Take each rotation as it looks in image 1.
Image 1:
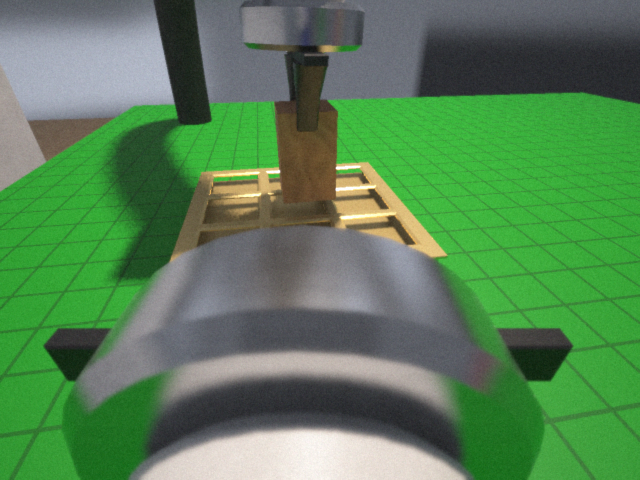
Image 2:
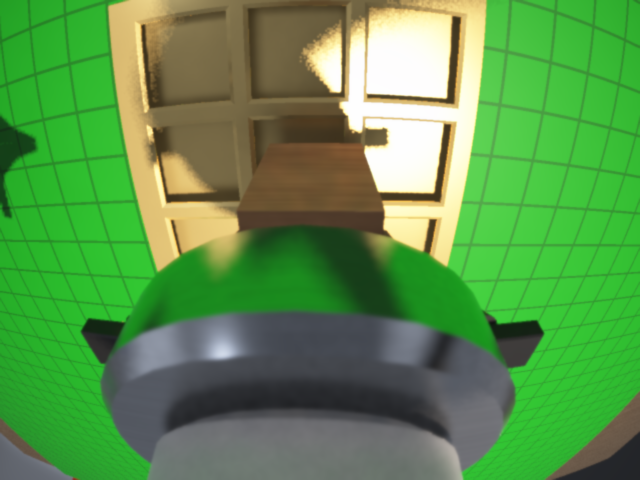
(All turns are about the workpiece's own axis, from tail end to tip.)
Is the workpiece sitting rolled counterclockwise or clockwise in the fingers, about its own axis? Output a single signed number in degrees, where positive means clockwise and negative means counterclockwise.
0

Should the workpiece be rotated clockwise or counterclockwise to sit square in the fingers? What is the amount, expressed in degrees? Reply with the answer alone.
0°
